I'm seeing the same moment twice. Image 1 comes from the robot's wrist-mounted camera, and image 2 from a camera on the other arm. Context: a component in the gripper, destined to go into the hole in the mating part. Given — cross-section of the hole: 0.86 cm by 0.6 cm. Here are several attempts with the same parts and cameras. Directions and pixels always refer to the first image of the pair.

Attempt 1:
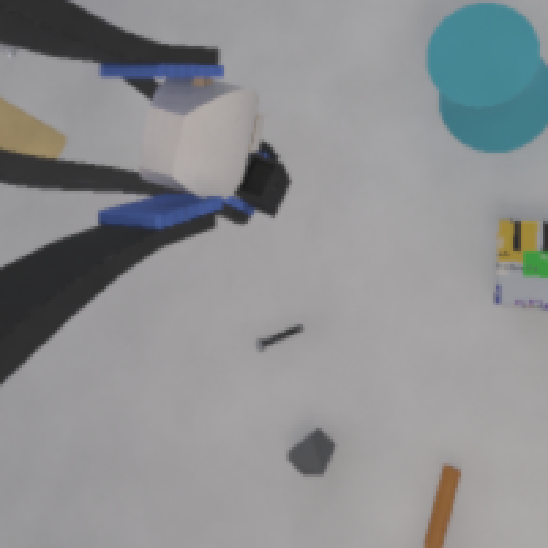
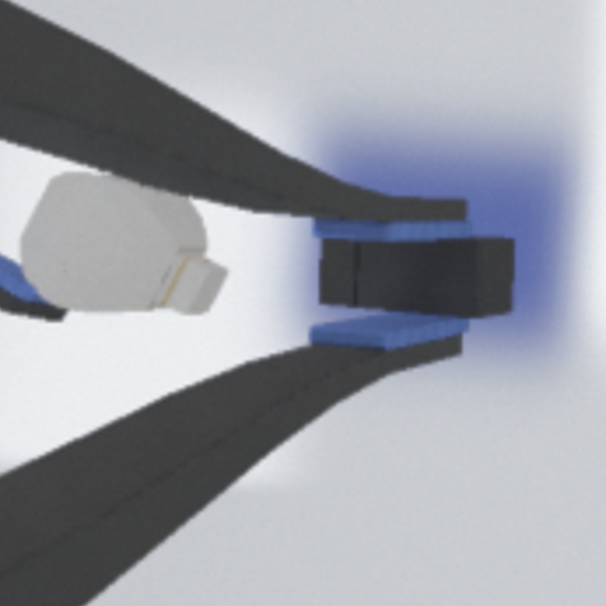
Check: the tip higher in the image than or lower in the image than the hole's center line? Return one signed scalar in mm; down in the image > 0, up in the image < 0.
-5.8

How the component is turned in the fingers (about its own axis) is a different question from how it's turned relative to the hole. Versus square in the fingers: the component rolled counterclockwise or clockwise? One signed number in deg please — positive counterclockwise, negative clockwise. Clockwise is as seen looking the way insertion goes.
-12.1

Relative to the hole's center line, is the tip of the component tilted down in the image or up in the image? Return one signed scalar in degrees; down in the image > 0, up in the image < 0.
-17.3

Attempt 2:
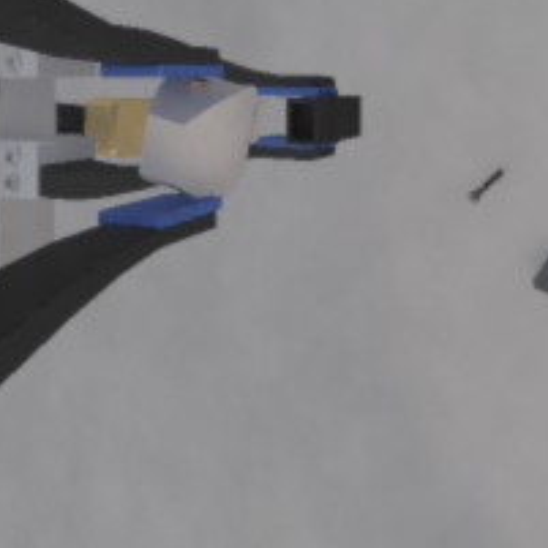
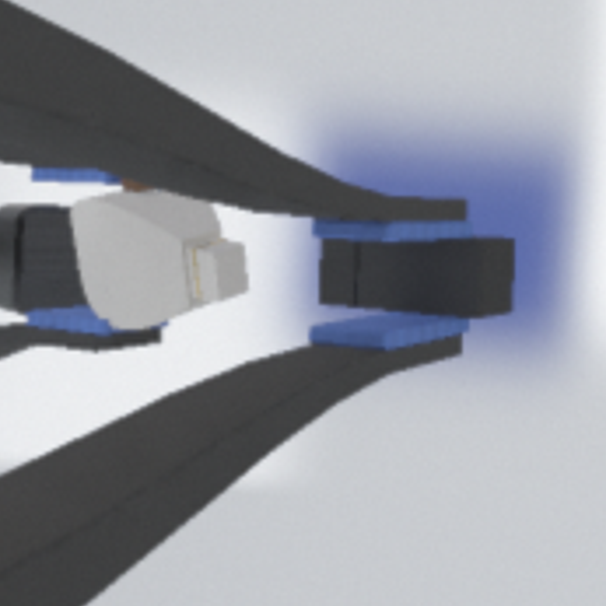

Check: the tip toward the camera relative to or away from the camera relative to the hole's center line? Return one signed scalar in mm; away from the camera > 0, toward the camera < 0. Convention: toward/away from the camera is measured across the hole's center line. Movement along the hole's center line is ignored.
3.0

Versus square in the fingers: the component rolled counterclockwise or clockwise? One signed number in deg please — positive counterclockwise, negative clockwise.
-14.8

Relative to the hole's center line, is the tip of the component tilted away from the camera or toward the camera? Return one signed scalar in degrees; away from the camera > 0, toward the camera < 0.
-1.2

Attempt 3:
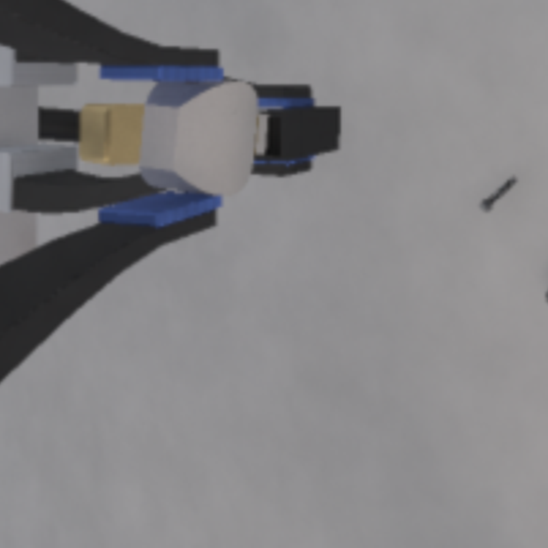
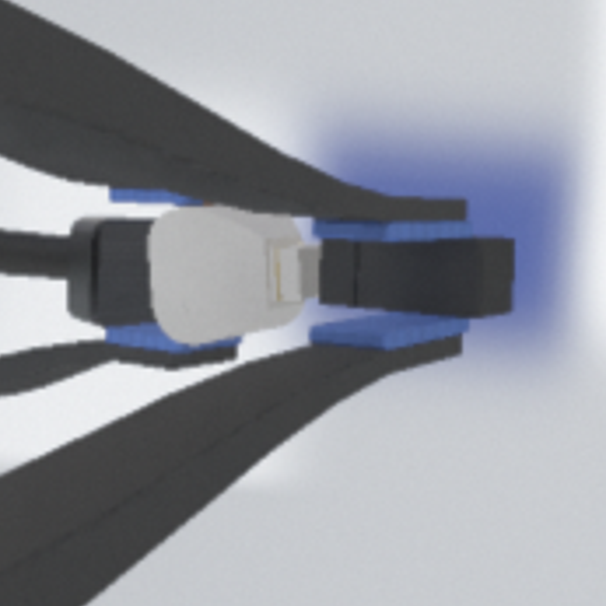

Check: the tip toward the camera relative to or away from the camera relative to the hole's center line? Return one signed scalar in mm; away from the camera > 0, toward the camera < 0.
-0.2

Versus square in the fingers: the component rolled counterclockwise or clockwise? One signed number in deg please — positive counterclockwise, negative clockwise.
-3.2

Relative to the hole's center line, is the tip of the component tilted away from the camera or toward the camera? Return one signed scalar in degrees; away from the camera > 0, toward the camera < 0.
0.7

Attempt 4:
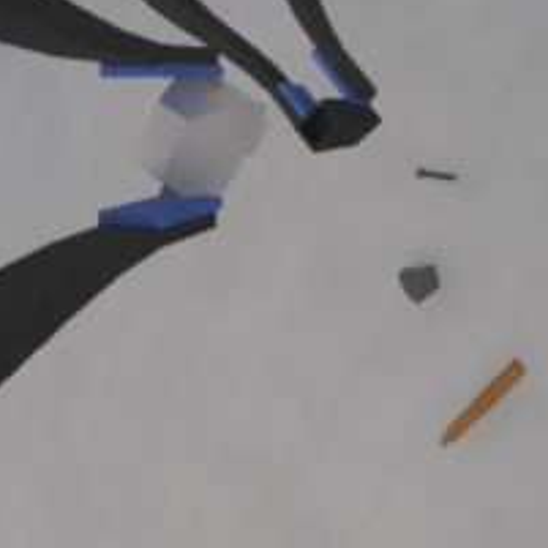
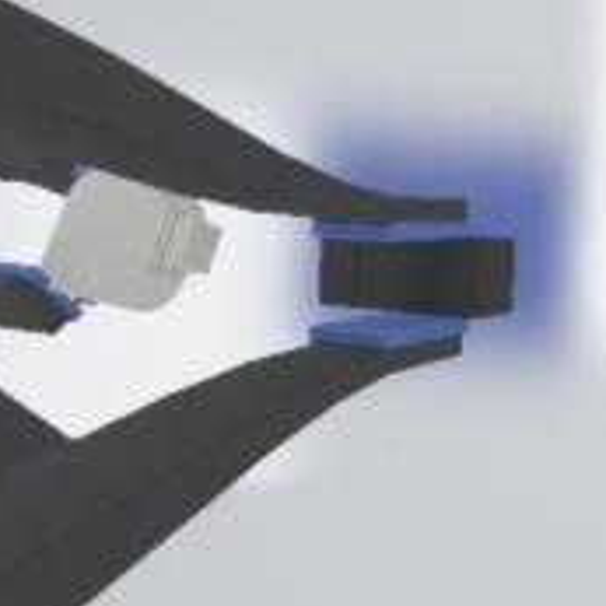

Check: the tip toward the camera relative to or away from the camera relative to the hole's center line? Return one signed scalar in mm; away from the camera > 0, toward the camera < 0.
2.1

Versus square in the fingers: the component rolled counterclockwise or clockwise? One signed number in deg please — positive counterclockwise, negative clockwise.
-27.6

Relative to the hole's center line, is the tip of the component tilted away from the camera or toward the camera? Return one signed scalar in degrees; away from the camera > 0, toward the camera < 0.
0.0
